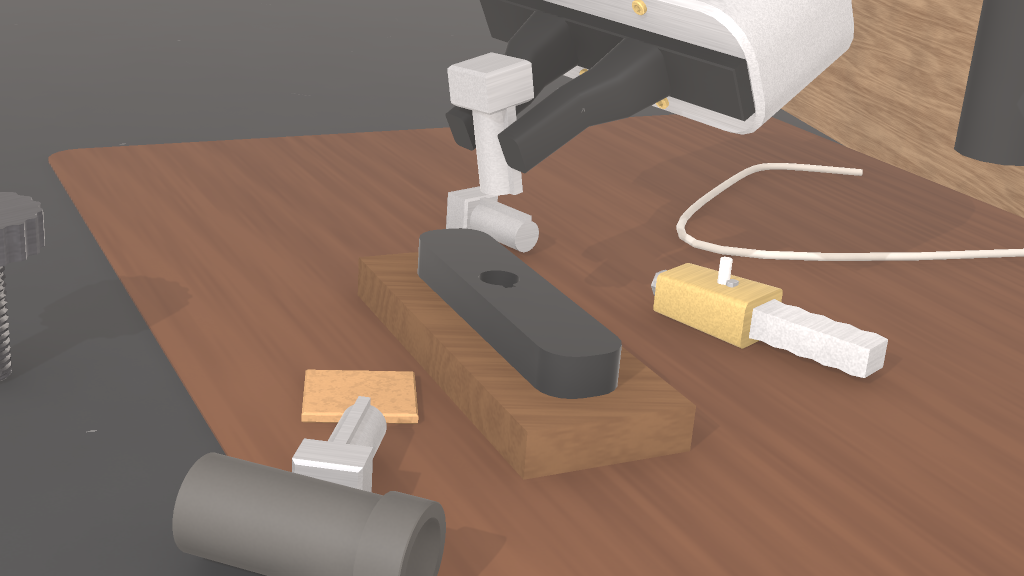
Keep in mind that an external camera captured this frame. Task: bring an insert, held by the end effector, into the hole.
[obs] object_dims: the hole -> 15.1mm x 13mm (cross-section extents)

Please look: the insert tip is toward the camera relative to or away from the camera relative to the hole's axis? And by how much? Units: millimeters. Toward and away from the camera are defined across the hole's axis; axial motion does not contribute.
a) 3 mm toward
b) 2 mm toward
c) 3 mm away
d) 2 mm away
b
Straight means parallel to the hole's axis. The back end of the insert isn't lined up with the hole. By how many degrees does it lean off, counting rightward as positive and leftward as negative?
-8.8°
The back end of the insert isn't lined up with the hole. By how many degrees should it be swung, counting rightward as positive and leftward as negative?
+8.8°
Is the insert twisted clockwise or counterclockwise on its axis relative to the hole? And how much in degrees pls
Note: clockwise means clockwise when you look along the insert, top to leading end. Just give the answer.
16.8° counterclockwise
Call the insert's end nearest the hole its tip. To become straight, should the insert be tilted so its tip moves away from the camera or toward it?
It should be tilted so its tip moves toward the camera.
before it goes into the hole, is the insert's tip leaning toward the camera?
no
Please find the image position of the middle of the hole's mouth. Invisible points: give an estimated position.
(499,277)
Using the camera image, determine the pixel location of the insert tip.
(500,187)
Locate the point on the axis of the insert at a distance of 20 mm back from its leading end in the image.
(494,125)
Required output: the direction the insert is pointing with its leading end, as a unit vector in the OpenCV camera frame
[0.08, 0.90, 0.43]
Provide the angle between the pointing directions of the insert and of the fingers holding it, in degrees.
71.7
